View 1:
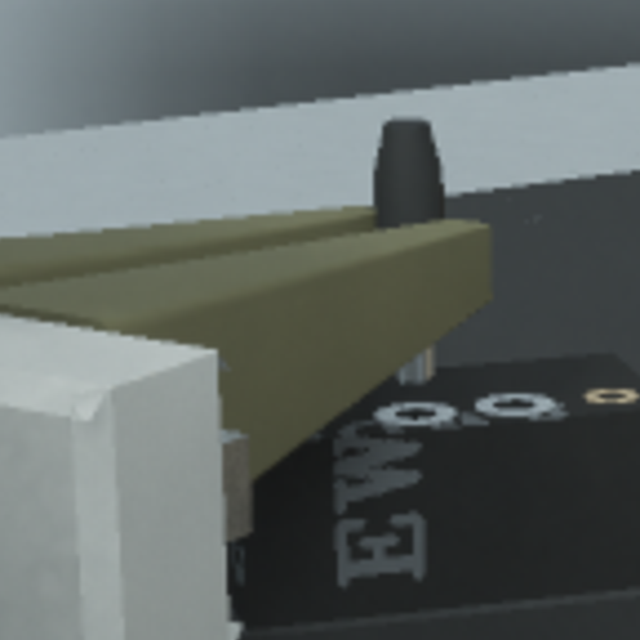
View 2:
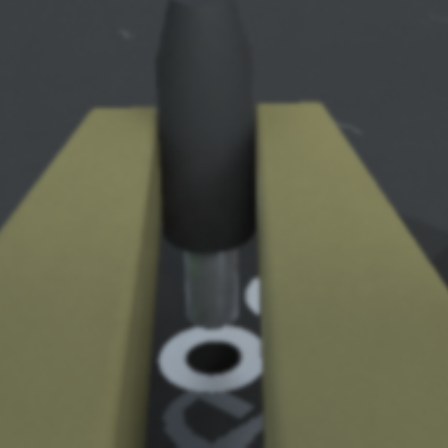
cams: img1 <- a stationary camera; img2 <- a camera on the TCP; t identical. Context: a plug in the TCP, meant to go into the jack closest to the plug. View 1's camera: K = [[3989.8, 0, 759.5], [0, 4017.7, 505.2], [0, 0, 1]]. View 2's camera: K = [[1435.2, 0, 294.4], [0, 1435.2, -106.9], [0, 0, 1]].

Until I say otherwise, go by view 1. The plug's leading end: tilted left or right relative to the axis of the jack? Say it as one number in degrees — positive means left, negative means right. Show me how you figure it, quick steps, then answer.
Leading end at [414, 380]
30 mm back along its center line: [408, 173]
If it were straight, that would be at [408, 173]
The difference has a component of 0.1 px left
At about 7.13 px/mm, that's 0.1 / 7.13 = 0.0 mm
Its rear end leans asin(0.0 / 30) = 0° that way
Answer: 0
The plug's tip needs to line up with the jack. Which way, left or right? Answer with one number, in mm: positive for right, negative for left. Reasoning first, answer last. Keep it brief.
Leading end at [414, 380], jack at [415, 414]
Gap along the axis ≈ 4.9 mm
Pushed straight in, it lands at [415, 414]
Its miss has a component of 0.5 px left
Scale that way ≈ 7.01 px/mm
Offset = 0.5 / 7.01 = 0.1 mm
Answer: 0.1
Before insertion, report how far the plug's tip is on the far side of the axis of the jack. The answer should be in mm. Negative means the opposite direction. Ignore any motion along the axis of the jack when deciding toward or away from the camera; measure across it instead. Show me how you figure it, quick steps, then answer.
View 1: leading end at [414, 380], jack at [415, 414]
View 2: leading end at [212, 319], jack at [213, 357]
Let g be the gap along the axis, d the offset away from view 1's camera, and s the offset to the right in view 1
s ≈ -0.1 mm
In view 1 it looks 4.7 mm out along the axis: 0.96 g + 0.26 d = 4.7
In view 2 it looks 0.0 mm across the axis (right is positive): -0.57 d + 0.82 s = 0.0
Solving: g = 4.9 mm, d = -0.1 mm
Answer: -0.1
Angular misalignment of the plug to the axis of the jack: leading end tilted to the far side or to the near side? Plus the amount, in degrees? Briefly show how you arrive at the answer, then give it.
If it were straight, the plug would be seen about 75° from end-on
It's seen about 75° from end-on
Its rear end leans 75 - 75 = 0°
Answer: 0°
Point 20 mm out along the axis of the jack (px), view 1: [411, 277]
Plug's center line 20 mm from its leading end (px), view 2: [207, 150]
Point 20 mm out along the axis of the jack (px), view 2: [208, 192]
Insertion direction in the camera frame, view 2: [0.01, 0.95, 0.31]
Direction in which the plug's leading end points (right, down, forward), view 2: [0.01, 0.95, 0.31]
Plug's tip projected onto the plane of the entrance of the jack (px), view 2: [214, 358]
